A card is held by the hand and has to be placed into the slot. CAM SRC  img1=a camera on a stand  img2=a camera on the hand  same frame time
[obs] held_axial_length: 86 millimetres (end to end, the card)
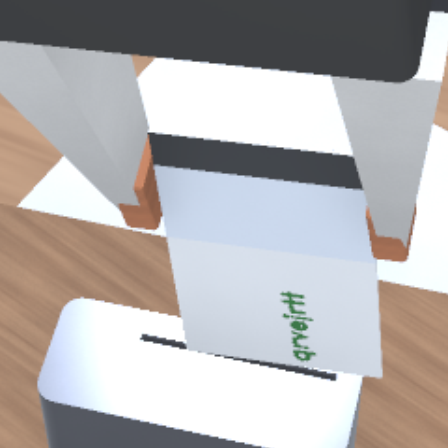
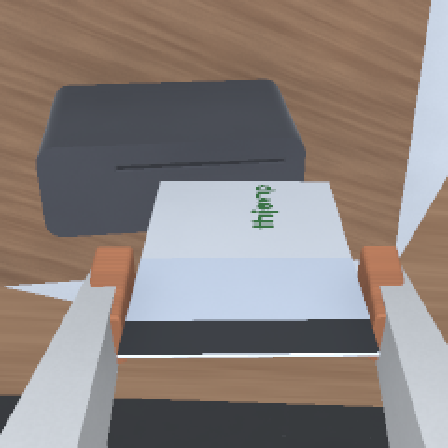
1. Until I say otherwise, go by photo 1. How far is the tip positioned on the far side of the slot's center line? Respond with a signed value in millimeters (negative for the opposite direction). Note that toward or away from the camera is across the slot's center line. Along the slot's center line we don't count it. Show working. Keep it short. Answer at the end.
Photo 1: tip at (283, 363), slot at (238, 357)
Photo 2: tip at (245, 182), slot at (201, 164)
Let g be the gap along the axis, d the offset away from photo 1's camera, and s the offset to the right in photo 1
s ≈ 12.4 mm
In photo 1 it looks -1.6 mm out along the axis: 0.5 g + 0.87 d - 0.02 s = -1.6
In photo 2 it looks 7.7 mm out along the axis: 0.48 g - 0.87 d - 0.08 s = 7.7
Solving: g = 7.5 mm, d = -5.9 mm
Answer: -5.9
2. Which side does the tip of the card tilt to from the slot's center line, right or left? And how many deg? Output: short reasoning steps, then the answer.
Tip at (283, 363)
50 mm back along its center line: (269, 242)
If it were straight, that would be at (288, 262)
The difference has a component of 19.1 px left
At about 4.03 px/mm, that's 19.1 / 4.03 = 4.7 mm
Its back end leans asin(4.7 / 50) = 5° that way, so its tip points right
Answer: right, 5°
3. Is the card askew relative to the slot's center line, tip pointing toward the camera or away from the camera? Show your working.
Tip at (283, 363)
50 mm back along its center line: (269, 242)
If it were straight, that would be at (288, 262)
The difference has a component of 20.7 px away from the camera
At about 3.38 px/mm, that's 20.7 / 3.38 = 6.1 mm
Its back end leans asin(6.1 / 50) = 7° that way, so its tip points toward the camera
Answer: toward
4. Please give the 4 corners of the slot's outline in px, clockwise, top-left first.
(147, 336), (331, 374), (330, 378), (145, 339)
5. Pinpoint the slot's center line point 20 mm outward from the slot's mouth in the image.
(238, 319)
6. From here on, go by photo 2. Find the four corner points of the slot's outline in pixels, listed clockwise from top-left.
(119, 166), (280, 159), (280, 162), (119, 170)
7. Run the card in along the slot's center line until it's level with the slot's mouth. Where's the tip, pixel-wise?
(242, 171)
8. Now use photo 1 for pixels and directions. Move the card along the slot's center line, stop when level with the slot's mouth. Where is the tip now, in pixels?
(283, 376)
